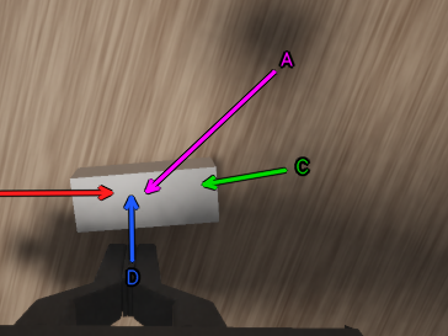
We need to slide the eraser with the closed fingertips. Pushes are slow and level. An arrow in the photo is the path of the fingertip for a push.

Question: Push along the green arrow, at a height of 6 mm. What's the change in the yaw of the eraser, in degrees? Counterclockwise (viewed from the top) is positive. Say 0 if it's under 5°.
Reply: 0

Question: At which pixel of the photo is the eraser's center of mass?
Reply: [145, 193]
